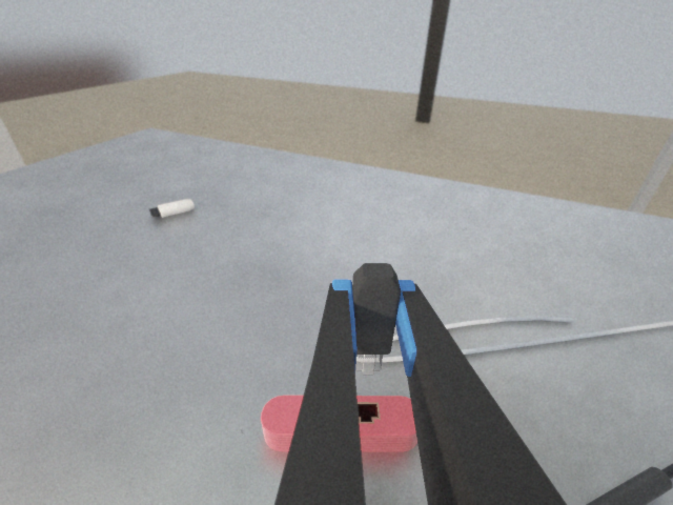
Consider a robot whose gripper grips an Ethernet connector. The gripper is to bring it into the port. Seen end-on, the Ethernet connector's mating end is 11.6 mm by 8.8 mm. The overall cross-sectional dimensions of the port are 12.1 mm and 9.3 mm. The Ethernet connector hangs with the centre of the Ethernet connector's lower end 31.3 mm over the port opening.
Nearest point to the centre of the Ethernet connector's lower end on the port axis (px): (370, 371)
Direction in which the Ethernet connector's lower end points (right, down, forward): [-0.02, 0.82, 0.57]
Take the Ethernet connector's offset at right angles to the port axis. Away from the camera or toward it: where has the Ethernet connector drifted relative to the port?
Away from it
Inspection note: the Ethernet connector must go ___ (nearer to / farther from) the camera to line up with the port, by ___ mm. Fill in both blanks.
Nearer to, 3.6 mm
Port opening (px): (365, 410)
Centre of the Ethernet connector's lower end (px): (367, 364)
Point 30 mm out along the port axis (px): (370, 373)
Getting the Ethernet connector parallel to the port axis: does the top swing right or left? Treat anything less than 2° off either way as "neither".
neither
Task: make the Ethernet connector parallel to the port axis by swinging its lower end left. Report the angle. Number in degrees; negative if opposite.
0
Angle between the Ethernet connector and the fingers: 90°
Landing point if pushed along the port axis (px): (363, 403)
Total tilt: 0°
